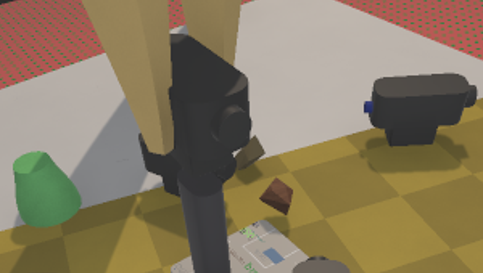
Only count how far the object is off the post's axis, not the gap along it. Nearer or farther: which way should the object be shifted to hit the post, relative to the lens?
Nearer

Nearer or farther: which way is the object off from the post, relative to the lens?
Farther

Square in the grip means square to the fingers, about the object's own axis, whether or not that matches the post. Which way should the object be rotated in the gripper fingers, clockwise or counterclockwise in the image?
Counterclockwise
